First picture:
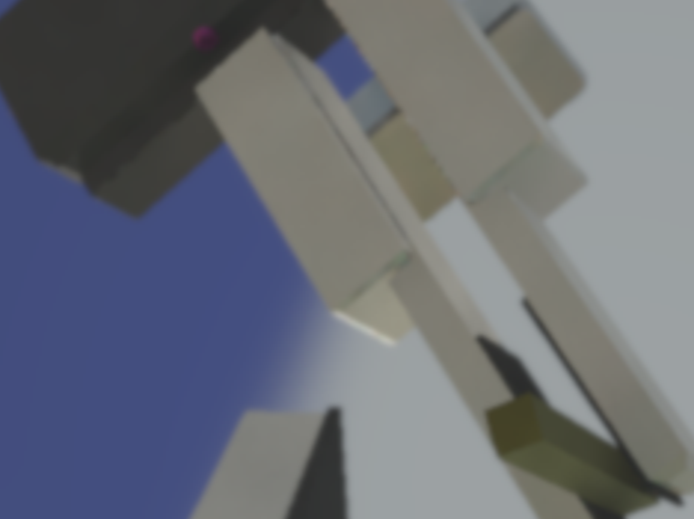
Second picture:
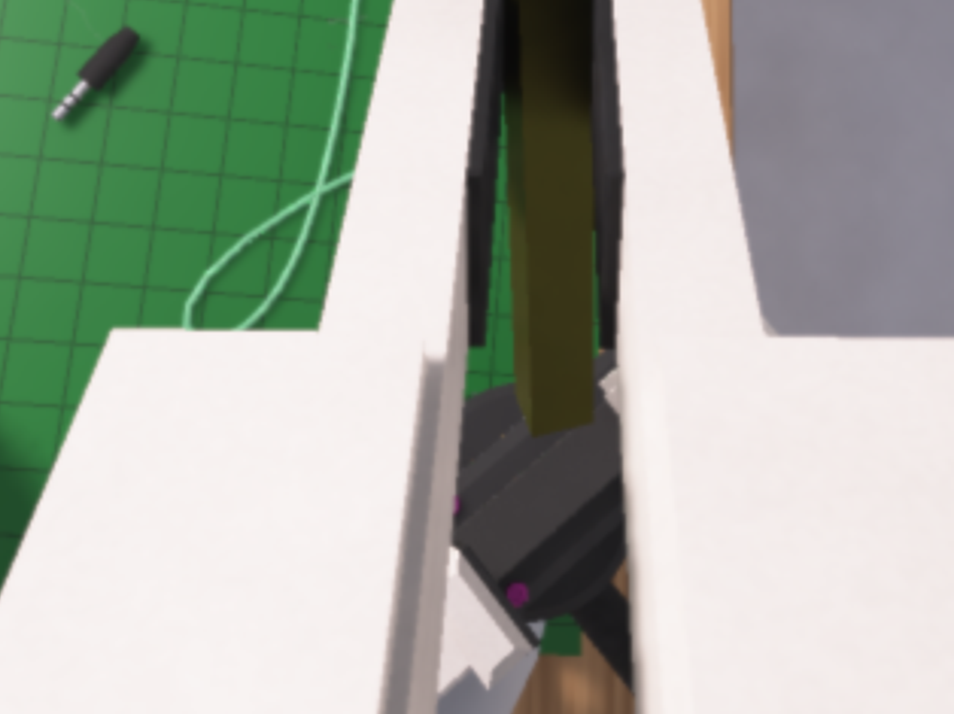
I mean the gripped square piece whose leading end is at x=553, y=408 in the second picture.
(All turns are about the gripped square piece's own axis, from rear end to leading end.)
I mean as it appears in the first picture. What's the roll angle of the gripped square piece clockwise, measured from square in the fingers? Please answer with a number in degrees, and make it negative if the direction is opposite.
+17
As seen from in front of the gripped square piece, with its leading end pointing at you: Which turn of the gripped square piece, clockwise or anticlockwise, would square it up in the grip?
Anticlockwise
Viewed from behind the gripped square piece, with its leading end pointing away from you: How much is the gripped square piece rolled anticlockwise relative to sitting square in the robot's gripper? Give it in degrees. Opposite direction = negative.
+17
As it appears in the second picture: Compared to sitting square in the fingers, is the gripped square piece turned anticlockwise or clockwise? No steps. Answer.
Anticlockwise
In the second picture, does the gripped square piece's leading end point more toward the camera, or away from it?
Away
